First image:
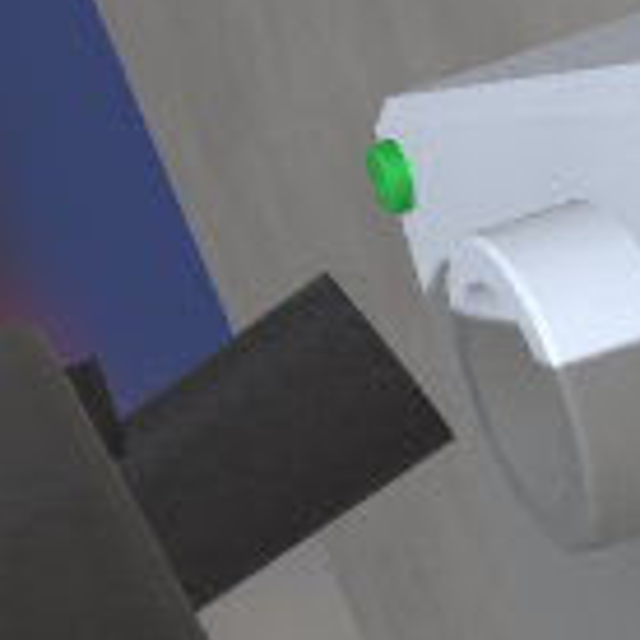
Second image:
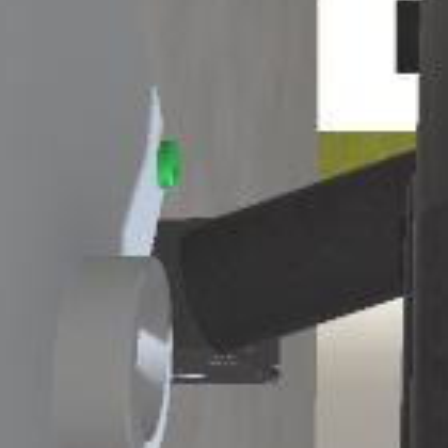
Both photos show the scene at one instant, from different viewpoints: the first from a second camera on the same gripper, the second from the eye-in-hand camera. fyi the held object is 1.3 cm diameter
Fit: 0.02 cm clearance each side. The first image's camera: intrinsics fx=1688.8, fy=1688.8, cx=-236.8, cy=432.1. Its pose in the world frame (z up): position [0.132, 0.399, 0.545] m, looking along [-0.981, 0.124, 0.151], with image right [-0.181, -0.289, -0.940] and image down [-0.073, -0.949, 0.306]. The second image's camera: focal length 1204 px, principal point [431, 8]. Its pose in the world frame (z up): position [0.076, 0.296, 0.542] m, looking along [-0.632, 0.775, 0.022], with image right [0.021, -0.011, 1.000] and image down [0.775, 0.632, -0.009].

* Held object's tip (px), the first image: [389, 353]
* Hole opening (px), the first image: [512, 396]
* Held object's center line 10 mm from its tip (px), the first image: [254, 448]
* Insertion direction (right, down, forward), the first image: [0.94, -0.31, -0.15]
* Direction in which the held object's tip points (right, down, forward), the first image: [0.76, -0.59, -0.28]
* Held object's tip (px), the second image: [209, 290]
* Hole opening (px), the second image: [152, 361]
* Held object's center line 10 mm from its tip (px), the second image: [303, 257]
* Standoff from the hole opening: 3.6 mm
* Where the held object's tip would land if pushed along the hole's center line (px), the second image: [173, 290]
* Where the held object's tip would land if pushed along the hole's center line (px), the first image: [447, 335]
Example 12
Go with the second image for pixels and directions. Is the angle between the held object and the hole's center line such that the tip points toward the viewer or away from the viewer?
Away
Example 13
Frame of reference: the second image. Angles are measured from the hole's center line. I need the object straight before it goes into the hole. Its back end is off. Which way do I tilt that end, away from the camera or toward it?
Away from the camera.
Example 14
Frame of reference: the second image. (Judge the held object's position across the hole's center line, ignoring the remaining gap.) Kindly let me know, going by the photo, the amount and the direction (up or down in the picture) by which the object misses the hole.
Up, 6.5 mm
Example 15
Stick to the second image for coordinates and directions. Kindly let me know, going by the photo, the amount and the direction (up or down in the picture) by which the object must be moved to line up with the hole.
Down, 6.5 mm
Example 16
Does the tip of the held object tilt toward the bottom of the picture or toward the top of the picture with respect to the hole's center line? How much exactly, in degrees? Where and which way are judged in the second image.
16.6 deg down
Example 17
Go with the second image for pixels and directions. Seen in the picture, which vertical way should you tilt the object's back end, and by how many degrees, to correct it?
Down, 16.6°
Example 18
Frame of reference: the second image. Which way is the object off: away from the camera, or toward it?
away
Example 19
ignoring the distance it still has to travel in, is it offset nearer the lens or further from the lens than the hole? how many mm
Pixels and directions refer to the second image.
further from the lens, 8.3 mm
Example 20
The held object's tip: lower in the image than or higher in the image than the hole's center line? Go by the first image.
Higher
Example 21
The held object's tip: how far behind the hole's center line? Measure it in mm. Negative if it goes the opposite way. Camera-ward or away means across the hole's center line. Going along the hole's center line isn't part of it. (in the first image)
9.5
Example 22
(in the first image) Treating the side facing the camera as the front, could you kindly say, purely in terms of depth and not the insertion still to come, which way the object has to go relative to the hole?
Toward the front
